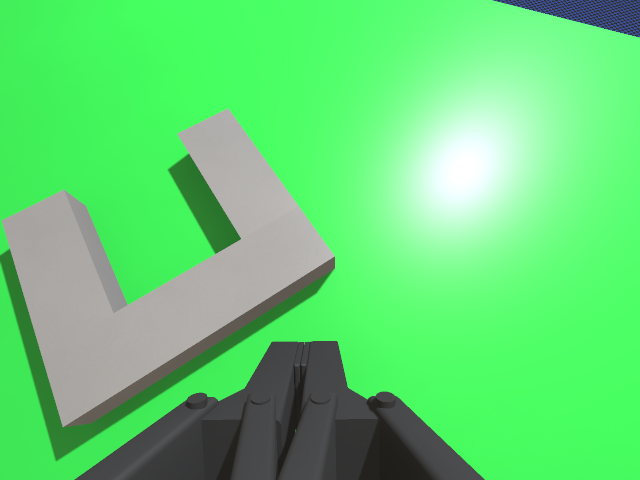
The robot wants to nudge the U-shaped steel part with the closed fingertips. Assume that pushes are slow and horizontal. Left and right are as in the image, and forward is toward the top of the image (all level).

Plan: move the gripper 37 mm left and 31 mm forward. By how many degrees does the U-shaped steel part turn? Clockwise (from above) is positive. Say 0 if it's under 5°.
0

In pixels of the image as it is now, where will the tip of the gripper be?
[212, 287]

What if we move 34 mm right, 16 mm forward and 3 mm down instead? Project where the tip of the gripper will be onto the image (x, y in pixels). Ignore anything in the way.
[396, 326]
